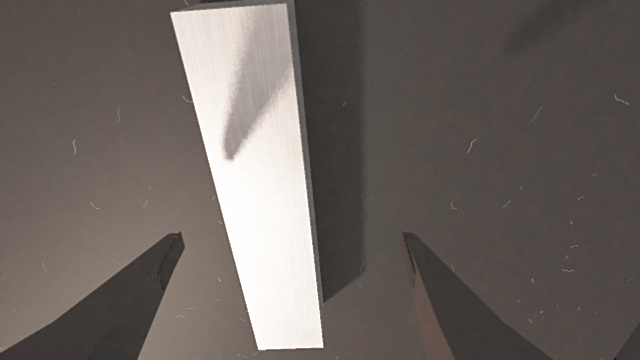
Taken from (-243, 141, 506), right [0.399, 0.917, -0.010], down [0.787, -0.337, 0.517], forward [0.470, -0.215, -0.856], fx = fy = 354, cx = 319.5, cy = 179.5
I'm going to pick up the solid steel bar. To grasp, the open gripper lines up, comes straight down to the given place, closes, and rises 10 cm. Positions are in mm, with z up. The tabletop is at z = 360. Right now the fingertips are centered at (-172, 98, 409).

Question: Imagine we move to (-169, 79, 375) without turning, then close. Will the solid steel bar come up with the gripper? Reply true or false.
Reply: true

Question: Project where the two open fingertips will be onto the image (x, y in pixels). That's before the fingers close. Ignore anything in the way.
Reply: (178, 205) and (347, 205)
